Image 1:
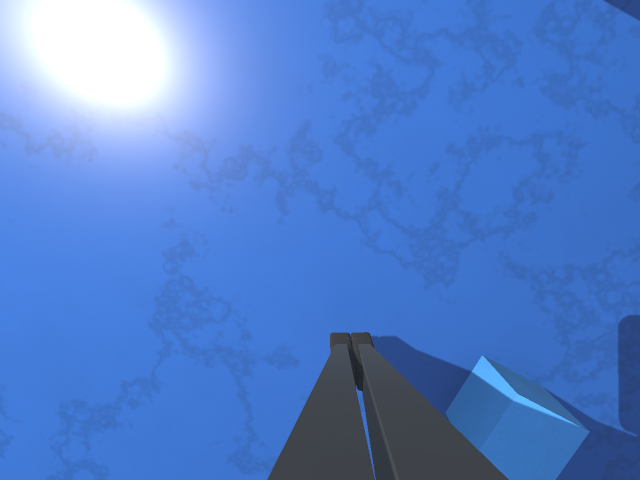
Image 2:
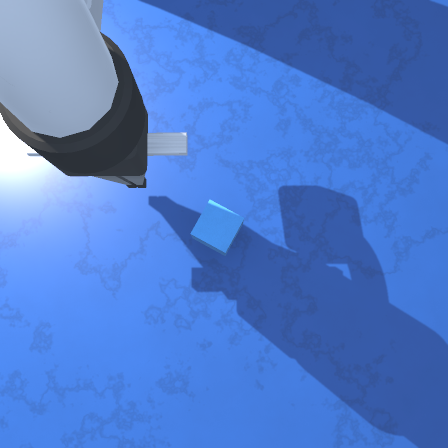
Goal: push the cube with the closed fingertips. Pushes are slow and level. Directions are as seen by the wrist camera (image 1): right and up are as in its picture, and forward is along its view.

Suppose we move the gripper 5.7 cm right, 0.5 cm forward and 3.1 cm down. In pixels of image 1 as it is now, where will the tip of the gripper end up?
[496, 418]

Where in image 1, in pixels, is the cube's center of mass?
[510, 421]

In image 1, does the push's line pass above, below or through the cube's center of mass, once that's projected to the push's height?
Through it

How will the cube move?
It slides along with almost no turn.

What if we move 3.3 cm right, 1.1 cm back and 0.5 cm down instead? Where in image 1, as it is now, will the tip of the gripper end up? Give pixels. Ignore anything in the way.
[447, 364]

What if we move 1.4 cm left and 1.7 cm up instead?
[311, 297]

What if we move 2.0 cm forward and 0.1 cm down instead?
[346, 330]
